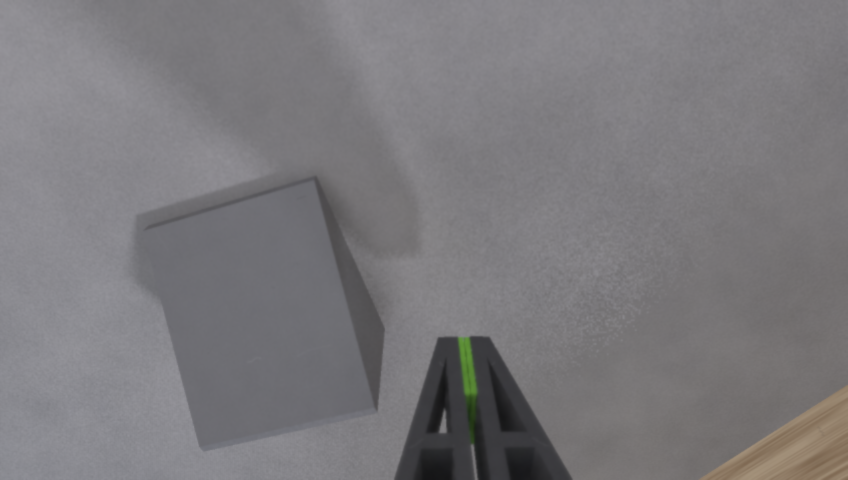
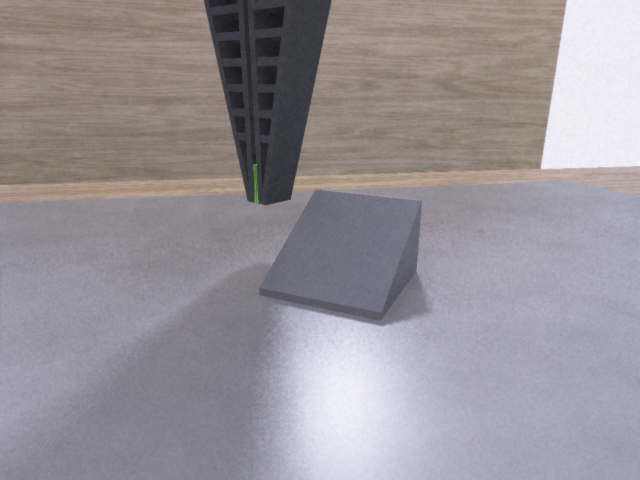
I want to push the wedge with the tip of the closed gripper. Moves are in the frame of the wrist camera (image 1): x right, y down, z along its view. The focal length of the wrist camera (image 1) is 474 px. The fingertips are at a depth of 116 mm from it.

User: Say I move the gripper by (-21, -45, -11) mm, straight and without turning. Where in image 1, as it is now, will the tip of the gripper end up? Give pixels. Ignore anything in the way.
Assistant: (372, 170)

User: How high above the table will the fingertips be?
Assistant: 10 mm

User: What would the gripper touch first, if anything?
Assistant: Nothing

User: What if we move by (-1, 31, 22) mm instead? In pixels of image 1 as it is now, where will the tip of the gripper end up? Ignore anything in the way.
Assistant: (452, 449)

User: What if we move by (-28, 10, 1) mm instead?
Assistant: (347, 402)
